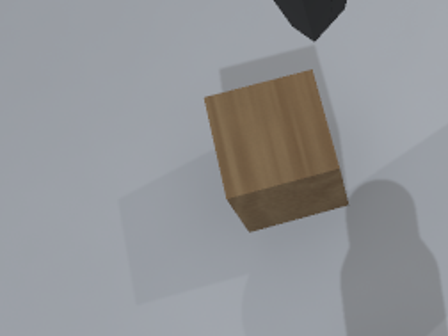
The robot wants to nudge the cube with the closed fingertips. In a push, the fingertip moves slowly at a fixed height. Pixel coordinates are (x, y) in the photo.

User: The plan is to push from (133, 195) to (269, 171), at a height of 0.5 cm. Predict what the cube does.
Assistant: It slides along with almost no turn.

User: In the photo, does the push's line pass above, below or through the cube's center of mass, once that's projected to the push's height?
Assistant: Through it

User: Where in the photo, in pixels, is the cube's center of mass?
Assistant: (279, 153)

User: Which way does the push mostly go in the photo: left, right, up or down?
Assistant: right
